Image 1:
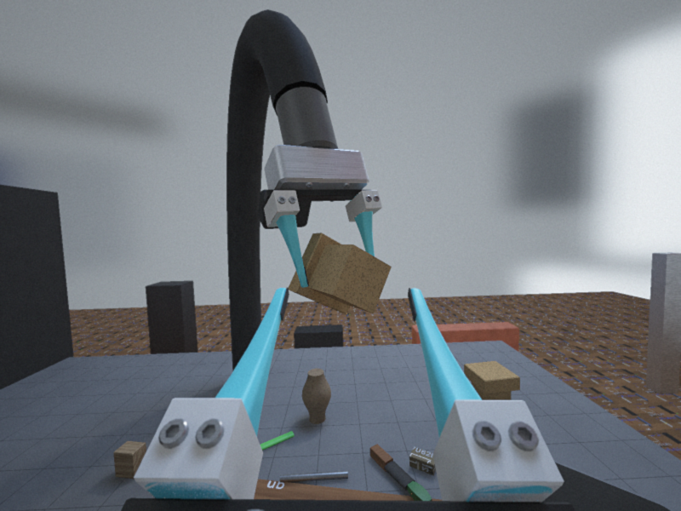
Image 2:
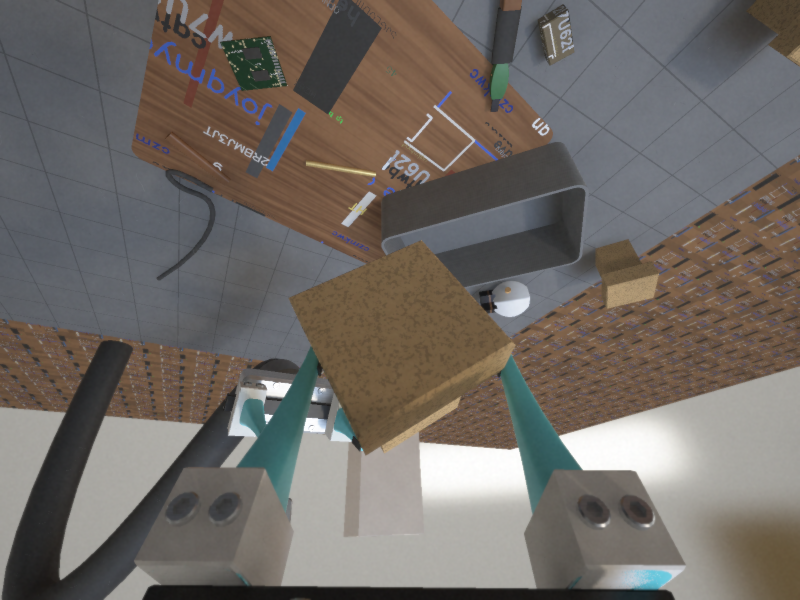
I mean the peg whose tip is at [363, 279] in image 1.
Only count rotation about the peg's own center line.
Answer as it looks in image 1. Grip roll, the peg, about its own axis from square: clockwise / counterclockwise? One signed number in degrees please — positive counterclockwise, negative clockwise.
-32
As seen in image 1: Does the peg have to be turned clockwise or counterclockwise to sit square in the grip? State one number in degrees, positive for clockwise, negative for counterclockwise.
-32
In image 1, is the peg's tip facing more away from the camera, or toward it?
Toward
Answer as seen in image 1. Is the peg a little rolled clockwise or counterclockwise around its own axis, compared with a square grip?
Clockwise
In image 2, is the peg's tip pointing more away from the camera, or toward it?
Away
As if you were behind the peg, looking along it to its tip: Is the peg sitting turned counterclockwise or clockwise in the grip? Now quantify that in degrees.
Counterclockwise, 32°
